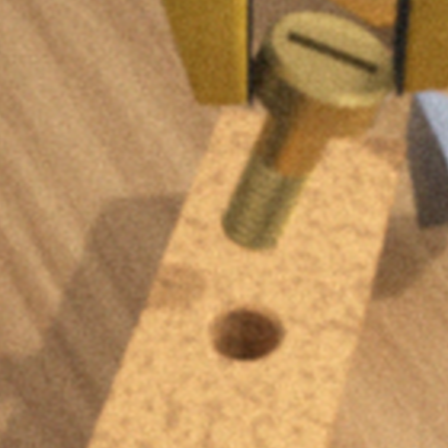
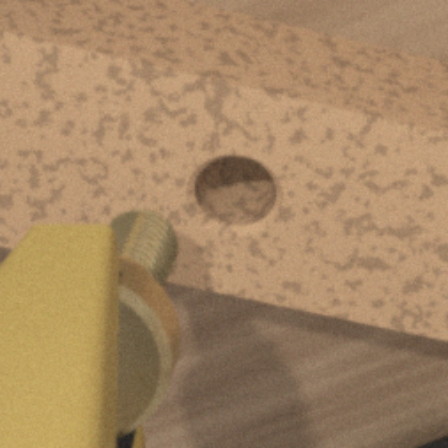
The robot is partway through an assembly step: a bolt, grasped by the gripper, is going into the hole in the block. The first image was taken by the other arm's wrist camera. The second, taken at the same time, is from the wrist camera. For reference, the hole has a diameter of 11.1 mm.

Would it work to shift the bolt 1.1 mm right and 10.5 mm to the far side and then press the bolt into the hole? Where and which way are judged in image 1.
Not yet. That move goes the wrong way. Swing the bolt's tail end 13.7° left, pivoting on its tip. Move the bolt 1.1 mm right and 10.5 mm to the near side. Then push it straight in.
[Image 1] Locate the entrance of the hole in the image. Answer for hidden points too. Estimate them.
[243, 330]
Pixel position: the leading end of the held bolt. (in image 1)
[250, 230]
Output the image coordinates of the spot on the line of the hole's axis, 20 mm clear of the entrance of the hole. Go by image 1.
[256, 235]
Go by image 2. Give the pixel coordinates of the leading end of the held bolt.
[141, 243]
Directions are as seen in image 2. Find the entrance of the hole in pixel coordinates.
[234, 196]
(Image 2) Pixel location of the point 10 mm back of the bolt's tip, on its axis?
[124, 275]
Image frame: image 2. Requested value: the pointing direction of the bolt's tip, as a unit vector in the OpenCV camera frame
[0.01, -0.20, 0.98]
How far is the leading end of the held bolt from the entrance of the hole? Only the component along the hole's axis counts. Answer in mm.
11.0 mm
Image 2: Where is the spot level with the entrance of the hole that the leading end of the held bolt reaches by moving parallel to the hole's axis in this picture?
[155, 195]
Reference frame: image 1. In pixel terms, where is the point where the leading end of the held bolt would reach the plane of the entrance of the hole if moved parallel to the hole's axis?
[243, 281]
